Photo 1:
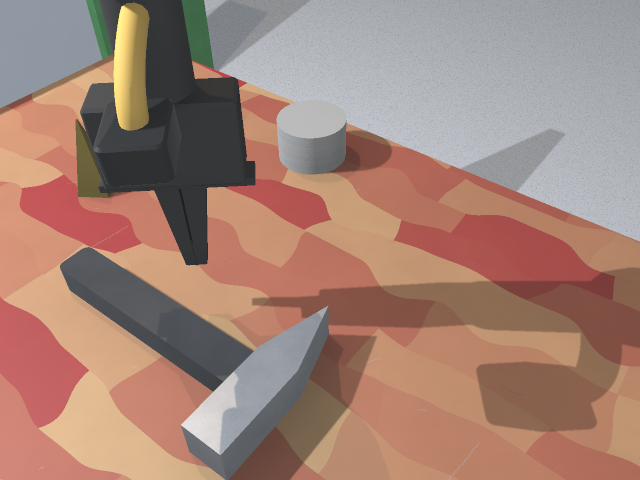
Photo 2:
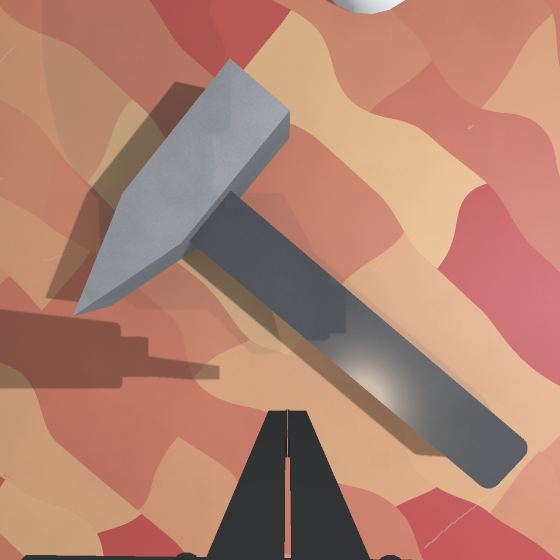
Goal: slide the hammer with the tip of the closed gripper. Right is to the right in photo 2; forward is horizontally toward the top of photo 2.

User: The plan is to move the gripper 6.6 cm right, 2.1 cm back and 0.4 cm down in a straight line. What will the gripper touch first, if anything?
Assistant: Nothing
